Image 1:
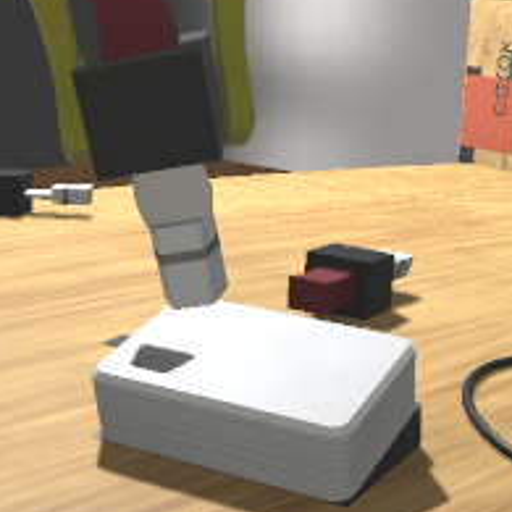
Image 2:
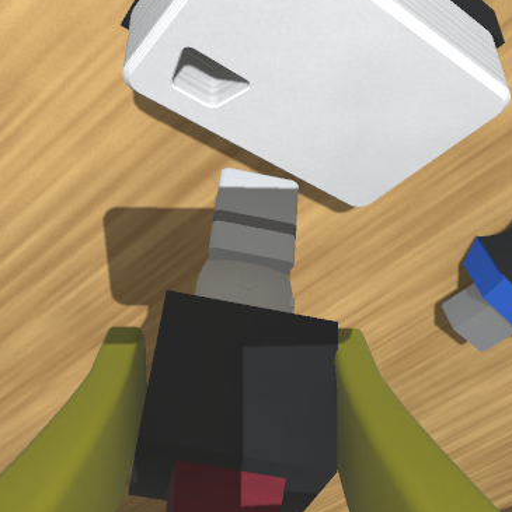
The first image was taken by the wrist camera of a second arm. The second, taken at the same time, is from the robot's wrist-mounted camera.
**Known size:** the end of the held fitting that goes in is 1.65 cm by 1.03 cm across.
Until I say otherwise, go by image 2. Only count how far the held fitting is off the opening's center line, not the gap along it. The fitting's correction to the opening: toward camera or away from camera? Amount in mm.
Toward camera, 10 mm.
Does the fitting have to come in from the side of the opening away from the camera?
Yes
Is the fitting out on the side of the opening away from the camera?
Yes
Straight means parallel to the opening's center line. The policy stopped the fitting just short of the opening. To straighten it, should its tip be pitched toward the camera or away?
Its tip should be pitched toward the camera.
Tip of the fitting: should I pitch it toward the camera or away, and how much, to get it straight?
Toward, 4°
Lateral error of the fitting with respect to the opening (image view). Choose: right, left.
Right
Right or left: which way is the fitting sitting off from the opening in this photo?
right
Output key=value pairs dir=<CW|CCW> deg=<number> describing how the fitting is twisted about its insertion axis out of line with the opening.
dir=CCW deg=26
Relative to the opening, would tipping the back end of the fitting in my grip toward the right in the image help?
Yes
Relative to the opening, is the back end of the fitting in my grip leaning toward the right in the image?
No
